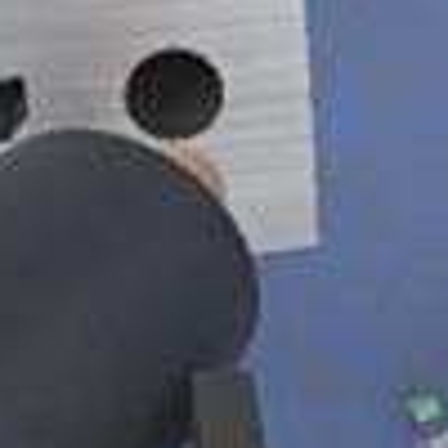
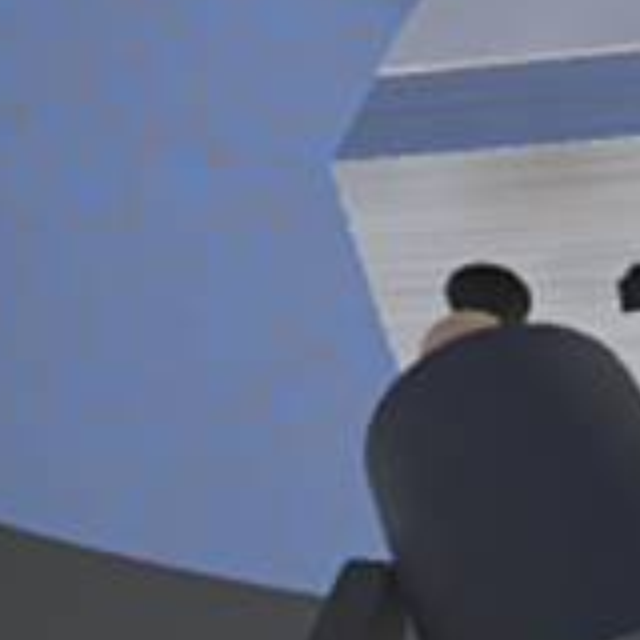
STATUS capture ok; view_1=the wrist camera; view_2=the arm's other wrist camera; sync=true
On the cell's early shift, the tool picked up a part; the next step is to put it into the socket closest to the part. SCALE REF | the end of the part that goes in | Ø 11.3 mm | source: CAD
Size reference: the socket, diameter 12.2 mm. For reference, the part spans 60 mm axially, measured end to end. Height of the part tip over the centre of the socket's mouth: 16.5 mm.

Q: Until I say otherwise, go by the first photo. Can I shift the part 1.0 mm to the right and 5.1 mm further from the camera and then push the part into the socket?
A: No. That move goes the wrong way. Tilt the part's back end 26° to the right, pivoting on its tip. Shift the part 1.0 mm to the right and 5.1 mm nearer to the camera. Then push it straight in.
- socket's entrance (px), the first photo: (174, 95)
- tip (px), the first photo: (180, 188)
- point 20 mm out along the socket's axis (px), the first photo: (184, 157)
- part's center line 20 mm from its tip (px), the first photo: (101, 278)
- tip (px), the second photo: (462, 348)
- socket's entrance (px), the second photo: (488, 297)
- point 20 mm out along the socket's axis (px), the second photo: (462, 399)
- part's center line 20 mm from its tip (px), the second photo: (509, 449)
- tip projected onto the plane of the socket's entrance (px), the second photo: (485, 267)
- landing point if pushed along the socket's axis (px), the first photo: (172, 135)
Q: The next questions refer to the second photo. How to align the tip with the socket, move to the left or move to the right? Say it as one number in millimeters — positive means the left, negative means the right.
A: -1.5
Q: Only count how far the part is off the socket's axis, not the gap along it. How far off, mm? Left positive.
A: 1.5 mm
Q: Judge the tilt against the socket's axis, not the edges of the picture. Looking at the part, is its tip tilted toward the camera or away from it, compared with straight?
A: away
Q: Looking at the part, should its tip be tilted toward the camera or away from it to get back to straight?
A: toward
